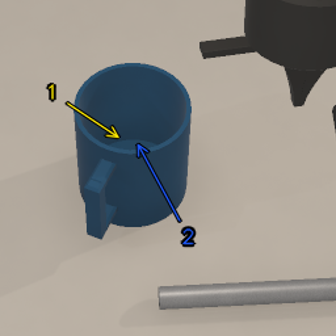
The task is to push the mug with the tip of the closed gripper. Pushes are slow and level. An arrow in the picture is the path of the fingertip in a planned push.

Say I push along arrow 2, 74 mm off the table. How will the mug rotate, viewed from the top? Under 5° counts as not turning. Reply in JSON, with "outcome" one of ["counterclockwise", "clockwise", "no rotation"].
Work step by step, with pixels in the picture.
The push goes from [179, 220] to [138, 144].
In the picture, it goes mostly up.
The center of mass is at [129, 157]. Projected to the push's height, it's at [129, 129].
The push's line passes through the center of mass.
Pushing up, through the center of mass, slides it with almost no turn.
Answer: {"outcome": "no rotation"}
